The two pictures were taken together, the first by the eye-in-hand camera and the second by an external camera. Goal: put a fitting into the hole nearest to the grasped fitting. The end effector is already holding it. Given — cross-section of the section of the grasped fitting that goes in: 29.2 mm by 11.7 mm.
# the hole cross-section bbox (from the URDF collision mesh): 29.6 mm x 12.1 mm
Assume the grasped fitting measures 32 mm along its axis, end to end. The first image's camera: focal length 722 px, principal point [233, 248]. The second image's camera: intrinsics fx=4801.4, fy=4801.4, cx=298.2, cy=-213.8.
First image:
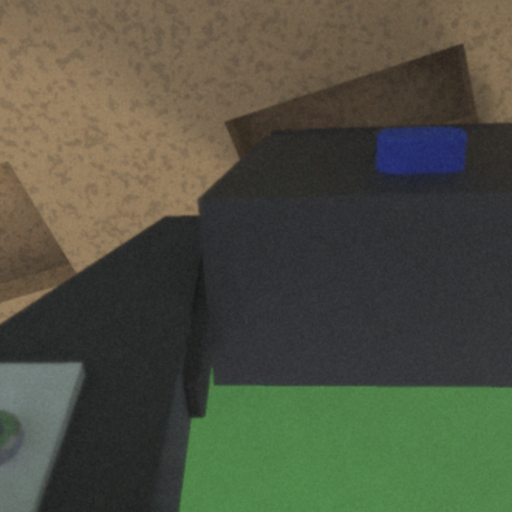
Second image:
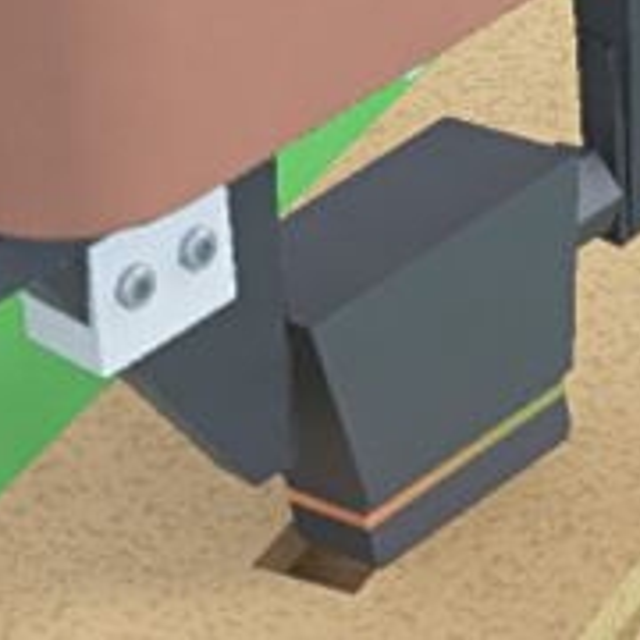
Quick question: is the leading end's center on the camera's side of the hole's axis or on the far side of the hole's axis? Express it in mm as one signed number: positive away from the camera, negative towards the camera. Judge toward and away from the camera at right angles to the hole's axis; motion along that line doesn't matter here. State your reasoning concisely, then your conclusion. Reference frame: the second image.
The second image: leading end at [437, 490], hole at [371, 503]
The first image: leading end at [388, 168], hole at [352, 127]
Let g be the gap along the axis, d the offset away from the second image's camera, and s the offset to the right in the second image
s ≈ 6.9 mm
In the second image it looks 0.9 mm out along the axis: 0.82 g + 0.57 d = 0.9
In the first image it looks 3.2 mm across the axis (right is positive): 0.85 d + 0.53 s = 3.2
Solving: g = 1.5 mm, d = -0.5 mm
Answer: -0.5

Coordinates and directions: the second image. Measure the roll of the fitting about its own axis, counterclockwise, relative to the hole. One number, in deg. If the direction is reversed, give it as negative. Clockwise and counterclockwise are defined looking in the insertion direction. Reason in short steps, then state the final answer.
Across its leading end, its midline runs from [343, 555] to [529, 426]
Matched to the hole, that would run from [374, 563] to [498, 419]
So it's rolled about 16° clockwise
Answer: -16

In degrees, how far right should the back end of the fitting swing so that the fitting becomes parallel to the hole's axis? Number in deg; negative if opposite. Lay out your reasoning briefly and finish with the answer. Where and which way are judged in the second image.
Leading end at [437, 490]
30 mm back along its center line: [384, 235]
If it were straight, that would be at [425, 241]
The difference has a component of 41.0 px left
At about 9.98 px/mm, that's 41.0 / 9.98 = 4.1 mm
Its back end leans asin(4.1 / 30) = 8° that way, so its leading end points right
Answer: 8

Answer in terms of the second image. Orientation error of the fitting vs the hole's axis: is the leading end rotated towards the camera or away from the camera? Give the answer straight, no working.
Towards
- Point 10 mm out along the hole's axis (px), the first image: [361, 165]
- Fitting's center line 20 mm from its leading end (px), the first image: [409, 237]
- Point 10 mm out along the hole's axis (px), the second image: [366, 422]
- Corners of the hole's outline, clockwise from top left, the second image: [386, 415], [488, 442], [355, 595], [250, 566]
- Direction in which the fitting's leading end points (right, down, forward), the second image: [0.19, 0.91, 0.37]
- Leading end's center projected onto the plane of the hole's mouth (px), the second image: [438, 502]
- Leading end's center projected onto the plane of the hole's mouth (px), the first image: [387, 162]
